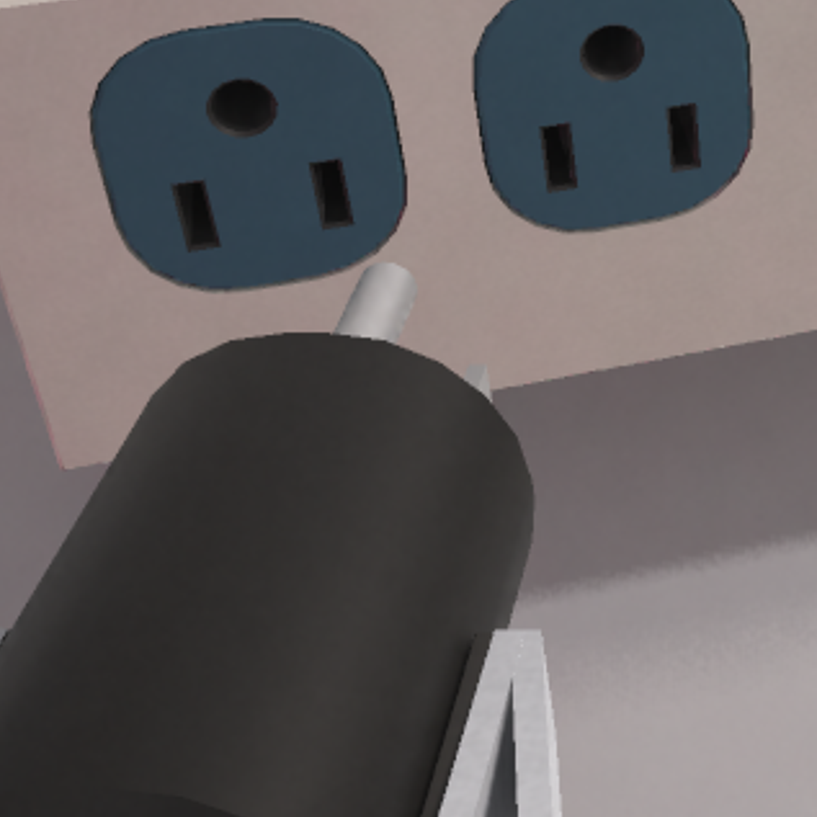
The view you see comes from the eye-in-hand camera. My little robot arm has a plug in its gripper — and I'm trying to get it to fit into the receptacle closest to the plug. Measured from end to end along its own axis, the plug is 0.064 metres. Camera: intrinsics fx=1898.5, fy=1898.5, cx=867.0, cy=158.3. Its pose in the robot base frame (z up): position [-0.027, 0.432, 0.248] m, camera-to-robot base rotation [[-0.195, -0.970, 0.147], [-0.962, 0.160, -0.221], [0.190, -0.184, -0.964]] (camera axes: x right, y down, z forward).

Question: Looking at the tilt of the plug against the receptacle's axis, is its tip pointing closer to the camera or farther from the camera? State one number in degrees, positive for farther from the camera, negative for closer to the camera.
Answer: +2
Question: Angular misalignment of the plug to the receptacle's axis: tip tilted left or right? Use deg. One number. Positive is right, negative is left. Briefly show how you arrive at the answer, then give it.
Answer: Tip at (400, 342)
30 mm back along its center line: (295, 588)
If it were straight, that would be at (431, 597)
The difference has a component of 135.4 px left
At about 14.82 px/mm, that's 135.4 / 14.82 = 9.1 mm
Its back end leans asin(9.1 / 30) = 18° that way, so its tip points right
Answer: +18
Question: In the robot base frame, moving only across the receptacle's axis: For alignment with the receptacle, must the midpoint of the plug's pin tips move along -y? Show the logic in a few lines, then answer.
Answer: Move right ≈ -11.3 mm, along [-0.08, -0.99, -0.07]
Move farther from the camera ≈ 0.4 mm, along [-0.73, 0.11, -0.67]
y: -11.3 × -0.99 + 0.4 × 0.11 = 11.2 mm
Answer: no
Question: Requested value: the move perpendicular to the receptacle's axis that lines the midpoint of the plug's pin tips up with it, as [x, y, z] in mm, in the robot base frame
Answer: [0.6, 11.3, 0.6]
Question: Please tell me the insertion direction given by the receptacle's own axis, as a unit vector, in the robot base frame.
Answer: [0.68, 0.00, -0.73]
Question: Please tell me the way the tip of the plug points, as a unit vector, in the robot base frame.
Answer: [0.59, -0.30, -0.75]
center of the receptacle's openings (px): (254, 160)
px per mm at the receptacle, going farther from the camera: 9.0
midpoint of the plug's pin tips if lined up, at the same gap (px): (258, 359)
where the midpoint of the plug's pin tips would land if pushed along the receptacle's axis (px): (376, 149)
